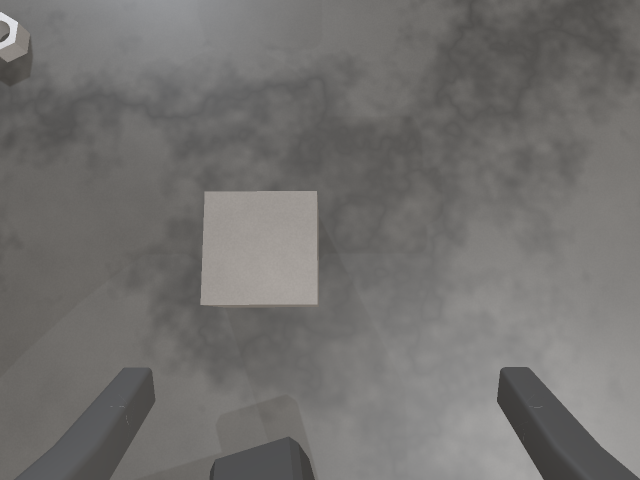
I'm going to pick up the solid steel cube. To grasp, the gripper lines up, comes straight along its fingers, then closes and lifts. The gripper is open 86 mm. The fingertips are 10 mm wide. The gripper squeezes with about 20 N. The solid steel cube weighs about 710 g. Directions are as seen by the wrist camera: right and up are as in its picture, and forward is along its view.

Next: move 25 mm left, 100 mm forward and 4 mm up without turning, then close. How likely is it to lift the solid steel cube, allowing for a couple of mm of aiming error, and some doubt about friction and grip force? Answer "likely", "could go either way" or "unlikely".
could go either way

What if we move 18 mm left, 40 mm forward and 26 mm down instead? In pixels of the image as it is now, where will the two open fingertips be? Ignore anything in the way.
(141, 427) and (398, 427)

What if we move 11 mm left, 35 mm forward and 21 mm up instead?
(157, 287) and (422, 287)

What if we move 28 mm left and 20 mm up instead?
(41, 306) and (385, 306)

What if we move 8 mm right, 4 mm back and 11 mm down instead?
(182, 437) and (538, 437)
